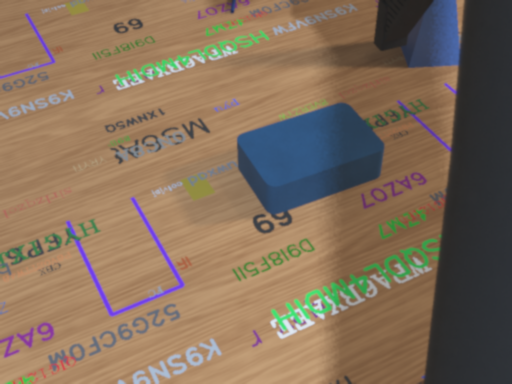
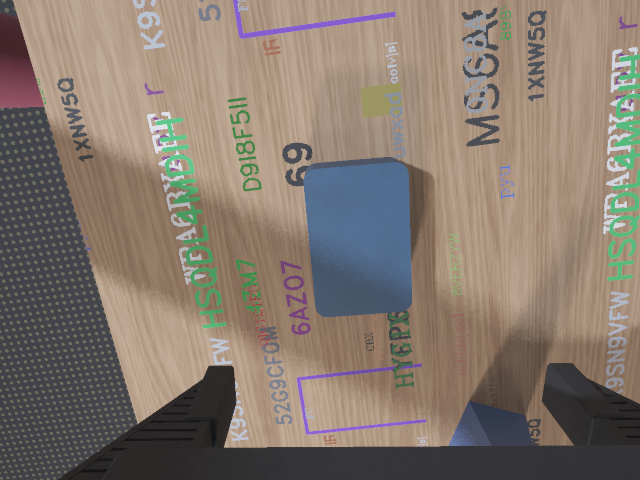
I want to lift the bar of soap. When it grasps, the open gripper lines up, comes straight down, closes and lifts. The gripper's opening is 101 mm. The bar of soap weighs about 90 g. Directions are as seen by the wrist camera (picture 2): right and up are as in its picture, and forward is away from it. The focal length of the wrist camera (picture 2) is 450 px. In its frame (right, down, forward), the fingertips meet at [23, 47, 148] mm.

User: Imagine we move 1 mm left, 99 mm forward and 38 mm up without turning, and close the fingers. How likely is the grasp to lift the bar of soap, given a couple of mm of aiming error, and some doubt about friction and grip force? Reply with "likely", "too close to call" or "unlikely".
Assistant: too close to call

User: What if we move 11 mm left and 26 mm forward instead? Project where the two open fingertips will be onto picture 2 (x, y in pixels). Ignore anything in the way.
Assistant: [220, 362] and [481, 361]

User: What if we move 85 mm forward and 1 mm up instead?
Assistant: [266, 329] and [461, 327]

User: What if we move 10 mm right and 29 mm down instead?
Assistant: [265, 474] and [573, 472]

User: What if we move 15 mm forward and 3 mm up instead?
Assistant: [243, 363] and [523, 361]
